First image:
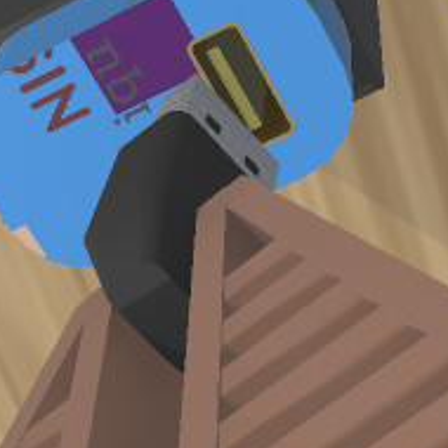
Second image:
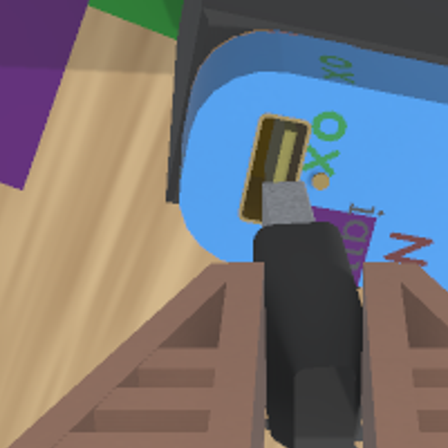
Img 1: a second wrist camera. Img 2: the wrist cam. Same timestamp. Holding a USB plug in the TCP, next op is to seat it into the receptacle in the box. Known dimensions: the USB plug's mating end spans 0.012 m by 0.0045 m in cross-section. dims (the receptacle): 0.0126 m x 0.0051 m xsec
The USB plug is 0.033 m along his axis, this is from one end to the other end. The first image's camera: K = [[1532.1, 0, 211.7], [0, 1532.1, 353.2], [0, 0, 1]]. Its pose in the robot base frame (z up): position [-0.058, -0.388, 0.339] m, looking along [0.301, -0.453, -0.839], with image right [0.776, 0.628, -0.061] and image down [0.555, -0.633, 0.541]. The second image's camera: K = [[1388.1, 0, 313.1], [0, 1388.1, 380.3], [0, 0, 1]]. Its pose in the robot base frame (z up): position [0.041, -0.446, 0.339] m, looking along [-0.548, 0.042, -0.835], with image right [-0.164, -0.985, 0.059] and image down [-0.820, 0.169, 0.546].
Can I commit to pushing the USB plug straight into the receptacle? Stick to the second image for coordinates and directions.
No. Swing the USB plug's back end 4° left, pivoting on its tip. Turn it 13° clockwise, as seen from its back end. Shift the USB plug 1.5 mm toward the camera. Then push it straight in.
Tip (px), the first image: x=222, y=131
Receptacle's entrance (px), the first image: x=242, y=88
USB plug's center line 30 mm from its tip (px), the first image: x=173, y=300
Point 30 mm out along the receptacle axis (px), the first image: x=226, y=229
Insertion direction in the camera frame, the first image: [0.06, -0.54, 0.84]
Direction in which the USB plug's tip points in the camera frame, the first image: [0.13, -0.56, 0.82]
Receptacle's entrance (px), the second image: x=274, y=171
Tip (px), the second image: x=283, y=231
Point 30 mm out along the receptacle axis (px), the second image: x=285, y=305
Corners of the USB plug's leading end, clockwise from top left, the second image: x=261, y=181, x=304, y=179, x=304, y=279, x=263, y=281
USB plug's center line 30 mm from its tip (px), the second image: x=320, y=395
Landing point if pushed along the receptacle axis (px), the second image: x=279, y=183
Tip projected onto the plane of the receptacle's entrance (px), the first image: x=228, y=81

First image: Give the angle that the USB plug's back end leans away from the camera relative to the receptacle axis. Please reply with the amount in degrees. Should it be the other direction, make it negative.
2

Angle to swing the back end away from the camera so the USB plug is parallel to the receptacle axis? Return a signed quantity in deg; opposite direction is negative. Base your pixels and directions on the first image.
-2

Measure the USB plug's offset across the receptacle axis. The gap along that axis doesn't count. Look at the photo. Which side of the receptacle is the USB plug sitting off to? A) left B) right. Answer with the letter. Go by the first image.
A

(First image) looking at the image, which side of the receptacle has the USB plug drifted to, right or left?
left
